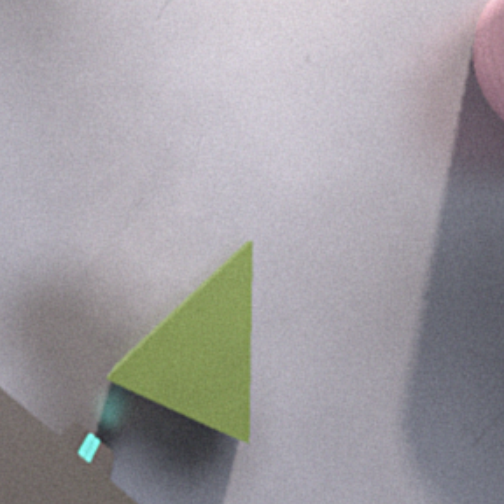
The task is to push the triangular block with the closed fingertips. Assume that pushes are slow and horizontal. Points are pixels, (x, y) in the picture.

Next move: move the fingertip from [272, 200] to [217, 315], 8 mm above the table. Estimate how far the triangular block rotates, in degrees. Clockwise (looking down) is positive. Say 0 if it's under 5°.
0
